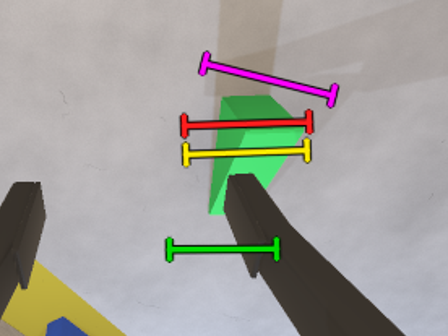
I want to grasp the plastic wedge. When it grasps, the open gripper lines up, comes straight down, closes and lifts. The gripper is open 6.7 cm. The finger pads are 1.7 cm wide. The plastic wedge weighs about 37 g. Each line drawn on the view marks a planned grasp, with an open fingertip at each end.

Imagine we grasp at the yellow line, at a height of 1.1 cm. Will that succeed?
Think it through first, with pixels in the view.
Open fingertips: [185, 154] and [307, 150]
Way in: clear.
The fingers overlap it by 1.6 cm from their tips.
Width at the pads: 2.5 cm
Once gripped, the pads press on it head-on.
Weight: about 37 g
Center of mass: [246, 154], 0.1 cm horizontally from the middle of where it's gripped
The pads can hold that.
Answer: Yes
